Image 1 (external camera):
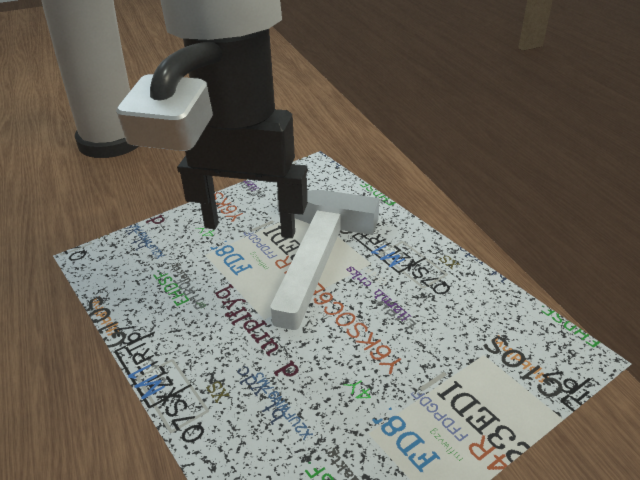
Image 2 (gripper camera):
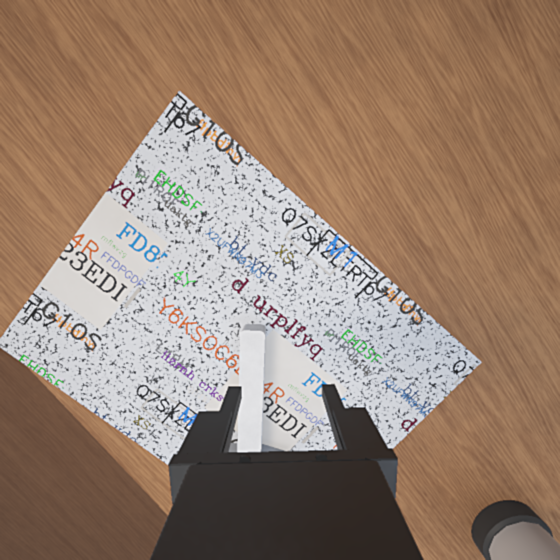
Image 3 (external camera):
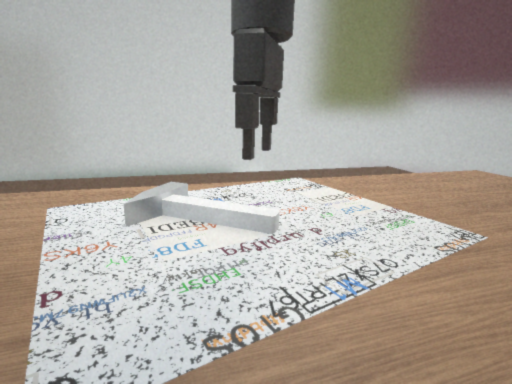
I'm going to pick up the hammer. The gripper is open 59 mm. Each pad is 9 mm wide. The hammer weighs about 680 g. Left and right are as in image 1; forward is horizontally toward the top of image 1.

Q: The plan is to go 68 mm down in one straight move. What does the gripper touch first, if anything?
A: Nothing
